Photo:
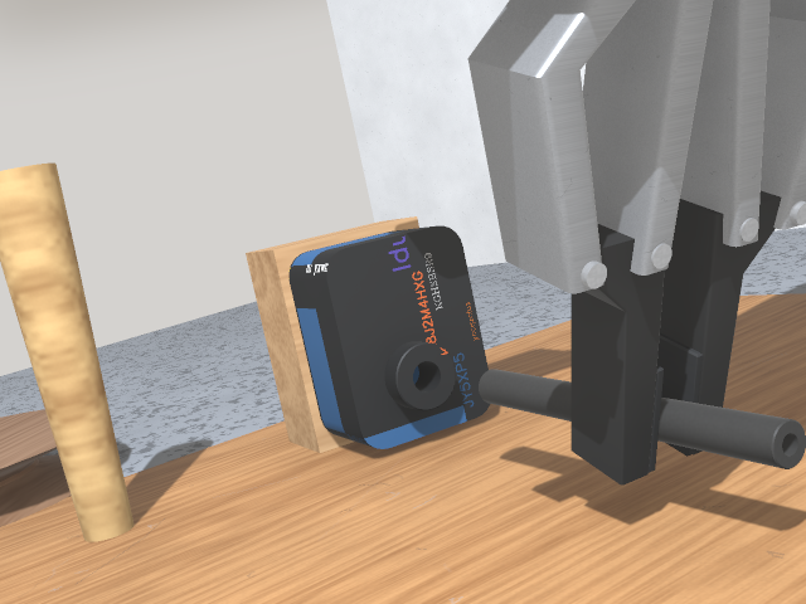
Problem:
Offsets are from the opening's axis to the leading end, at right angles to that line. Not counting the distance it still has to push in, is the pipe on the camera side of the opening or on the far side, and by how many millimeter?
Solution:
On the camera side, 3.4 mm.

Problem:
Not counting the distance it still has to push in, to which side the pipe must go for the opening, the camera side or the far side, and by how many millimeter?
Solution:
To the far side, 3.4 mm.

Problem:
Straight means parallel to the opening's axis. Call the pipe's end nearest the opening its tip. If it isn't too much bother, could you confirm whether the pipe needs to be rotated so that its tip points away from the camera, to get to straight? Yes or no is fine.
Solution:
Yes
